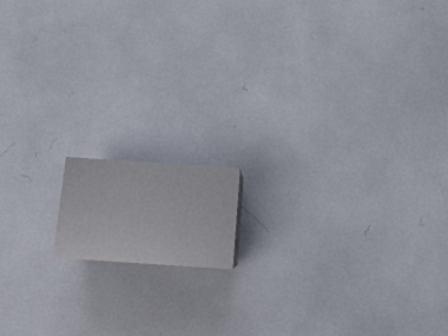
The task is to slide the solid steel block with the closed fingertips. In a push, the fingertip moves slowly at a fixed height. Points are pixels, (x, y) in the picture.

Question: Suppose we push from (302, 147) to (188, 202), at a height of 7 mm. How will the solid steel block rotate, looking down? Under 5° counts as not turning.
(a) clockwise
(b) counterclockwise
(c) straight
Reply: c

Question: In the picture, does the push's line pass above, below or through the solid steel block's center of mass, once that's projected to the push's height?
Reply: Through it

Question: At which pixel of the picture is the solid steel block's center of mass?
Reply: (157, 214)

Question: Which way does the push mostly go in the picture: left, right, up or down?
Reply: left
